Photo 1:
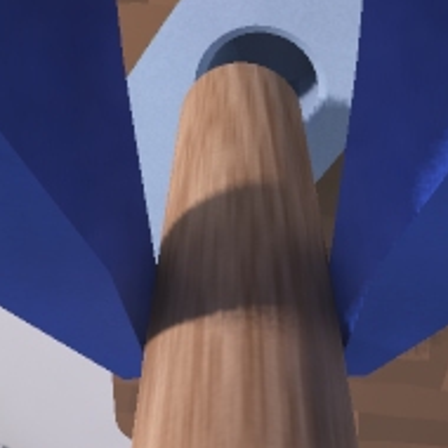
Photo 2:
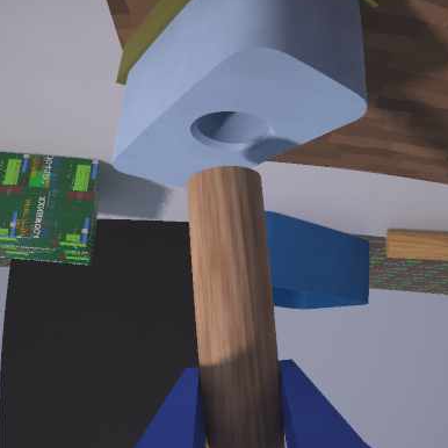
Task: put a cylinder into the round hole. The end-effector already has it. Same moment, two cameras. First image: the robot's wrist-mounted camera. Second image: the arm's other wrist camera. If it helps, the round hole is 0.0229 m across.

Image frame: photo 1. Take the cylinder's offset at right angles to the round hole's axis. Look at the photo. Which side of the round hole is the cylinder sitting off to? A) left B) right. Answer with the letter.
A
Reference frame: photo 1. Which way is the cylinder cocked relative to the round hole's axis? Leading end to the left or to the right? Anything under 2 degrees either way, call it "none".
Left
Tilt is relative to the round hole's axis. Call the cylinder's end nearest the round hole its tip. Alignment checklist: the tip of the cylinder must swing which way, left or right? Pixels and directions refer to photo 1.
right
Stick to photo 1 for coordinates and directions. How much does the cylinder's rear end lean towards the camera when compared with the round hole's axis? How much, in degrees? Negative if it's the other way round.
+3
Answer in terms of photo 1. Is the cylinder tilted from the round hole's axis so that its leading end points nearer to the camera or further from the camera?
Further
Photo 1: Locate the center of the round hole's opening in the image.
[260, 89]
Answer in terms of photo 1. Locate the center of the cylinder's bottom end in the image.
[241, 120]
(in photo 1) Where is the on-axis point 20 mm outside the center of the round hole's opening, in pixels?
[246, 124]
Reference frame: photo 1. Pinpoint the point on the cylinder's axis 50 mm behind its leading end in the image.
[242, 253]
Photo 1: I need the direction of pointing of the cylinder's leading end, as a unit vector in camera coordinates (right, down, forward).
[0.00, -0.56, 0.83]
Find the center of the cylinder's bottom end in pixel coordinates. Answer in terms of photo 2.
[224, 181]
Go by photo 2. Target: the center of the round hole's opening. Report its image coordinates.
[232, 132]
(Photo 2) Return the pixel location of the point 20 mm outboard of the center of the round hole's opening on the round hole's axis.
[228, 190]
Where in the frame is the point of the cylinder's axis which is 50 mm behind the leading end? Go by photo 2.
[237, 346]
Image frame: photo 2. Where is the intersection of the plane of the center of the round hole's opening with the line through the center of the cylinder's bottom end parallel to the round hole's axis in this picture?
[227, 133]
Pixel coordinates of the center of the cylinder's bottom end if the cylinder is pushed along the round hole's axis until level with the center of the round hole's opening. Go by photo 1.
[252, 91]
